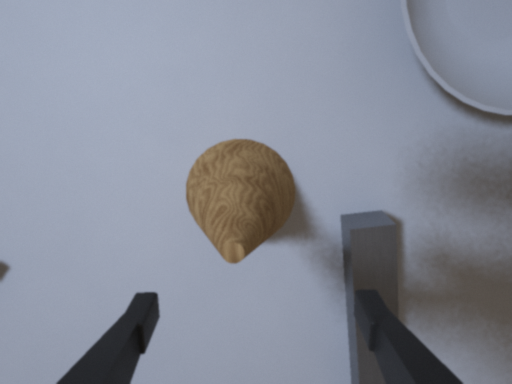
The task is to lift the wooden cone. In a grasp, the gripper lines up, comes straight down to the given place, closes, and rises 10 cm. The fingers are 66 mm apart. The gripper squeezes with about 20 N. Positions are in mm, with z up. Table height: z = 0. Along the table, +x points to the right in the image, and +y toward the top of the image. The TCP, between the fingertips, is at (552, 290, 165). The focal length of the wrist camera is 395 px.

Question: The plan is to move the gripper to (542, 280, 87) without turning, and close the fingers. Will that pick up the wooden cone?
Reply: Yes.

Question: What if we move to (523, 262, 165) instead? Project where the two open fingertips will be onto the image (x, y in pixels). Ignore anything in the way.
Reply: (84, 373) and (269, 371)
